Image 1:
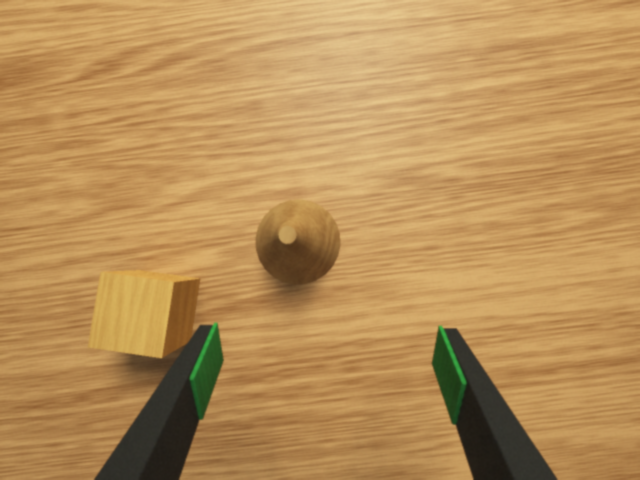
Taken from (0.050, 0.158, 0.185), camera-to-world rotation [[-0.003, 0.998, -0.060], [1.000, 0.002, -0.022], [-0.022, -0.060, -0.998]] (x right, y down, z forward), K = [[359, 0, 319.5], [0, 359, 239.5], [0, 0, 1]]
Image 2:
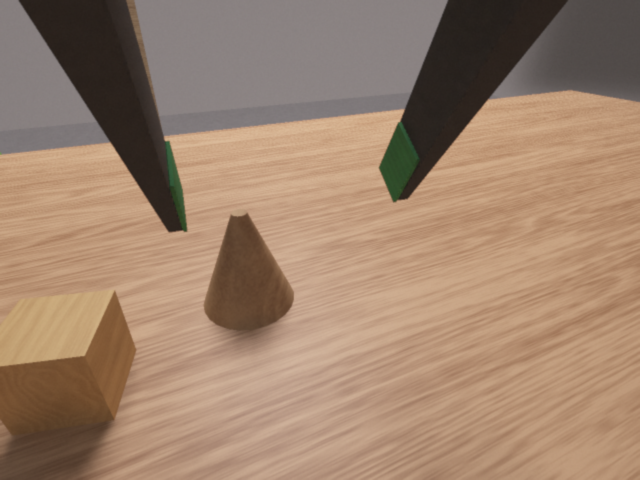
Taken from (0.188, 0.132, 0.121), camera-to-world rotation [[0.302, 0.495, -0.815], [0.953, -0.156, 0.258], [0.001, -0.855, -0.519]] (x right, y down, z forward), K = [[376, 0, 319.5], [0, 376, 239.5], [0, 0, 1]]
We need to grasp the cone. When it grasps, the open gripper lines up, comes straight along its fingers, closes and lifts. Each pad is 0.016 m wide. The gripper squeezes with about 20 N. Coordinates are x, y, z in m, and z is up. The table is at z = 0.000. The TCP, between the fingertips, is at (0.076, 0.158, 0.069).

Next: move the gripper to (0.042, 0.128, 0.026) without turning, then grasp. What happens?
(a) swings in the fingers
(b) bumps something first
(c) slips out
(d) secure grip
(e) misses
d

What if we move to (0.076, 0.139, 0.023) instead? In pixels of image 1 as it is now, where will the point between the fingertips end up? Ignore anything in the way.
(285, 319)

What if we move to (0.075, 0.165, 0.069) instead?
(348, 339)

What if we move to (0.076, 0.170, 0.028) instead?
(355, 322)
